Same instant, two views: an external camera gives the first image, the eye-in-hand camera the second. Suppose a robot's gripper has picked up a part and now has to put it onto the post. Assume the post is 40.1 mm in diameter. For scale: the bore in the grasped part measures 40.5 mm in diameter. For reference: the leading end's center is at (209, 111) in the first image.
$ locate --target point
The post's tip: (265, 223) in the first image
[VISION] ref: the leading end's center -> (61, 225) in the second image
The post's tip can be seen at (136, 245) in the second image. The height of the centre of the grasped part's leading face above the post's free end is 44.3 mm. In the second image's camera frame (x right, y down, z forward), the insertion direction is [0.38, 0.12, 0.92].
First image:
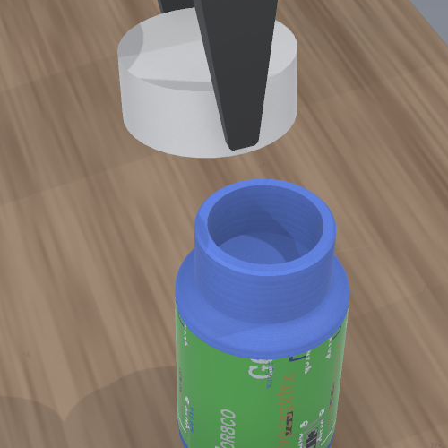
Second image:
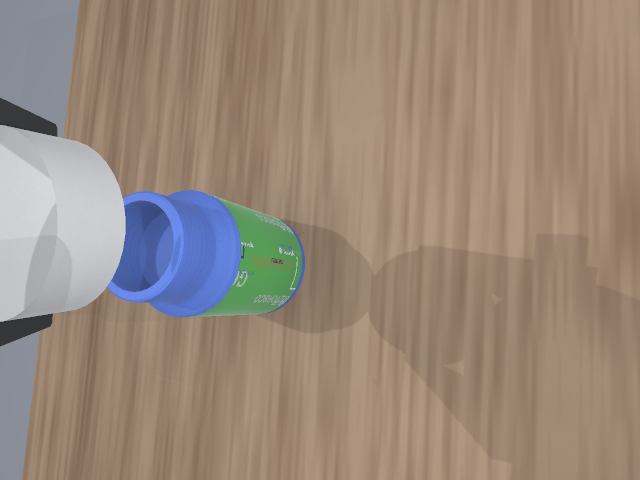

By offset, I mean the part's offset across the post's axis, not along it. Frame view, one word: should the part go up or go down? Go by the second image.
down
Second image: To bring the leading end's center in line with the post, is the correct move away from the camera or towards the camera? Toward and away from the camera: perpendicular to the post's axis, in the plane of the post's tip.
Away
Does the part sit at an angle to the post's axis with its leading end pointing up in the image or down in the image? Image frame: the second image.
Up
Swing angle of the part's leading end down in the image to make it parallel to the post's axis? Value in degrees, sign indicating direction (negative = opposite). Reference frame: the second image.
7
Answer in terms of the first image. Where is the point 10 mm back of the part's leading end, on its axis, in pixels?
(208, 77)
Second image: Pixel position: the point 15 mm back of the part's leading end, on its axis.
(3, 223)
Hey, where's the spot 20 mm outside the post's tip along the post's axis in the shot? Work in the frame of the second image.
(90, 238)
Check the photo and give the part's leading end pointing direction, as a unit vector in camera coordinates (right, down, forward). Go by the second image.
[0.39, 0.00, 0.92]
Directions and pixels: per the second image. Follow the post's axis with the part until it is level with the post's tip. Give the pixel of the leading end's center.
(174, 244)
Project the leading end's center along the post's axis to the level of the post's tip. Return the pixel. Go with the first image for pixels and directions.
(209, 237)
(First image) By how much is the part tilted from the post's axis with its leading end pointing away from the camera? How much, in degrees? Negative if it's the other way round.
-7
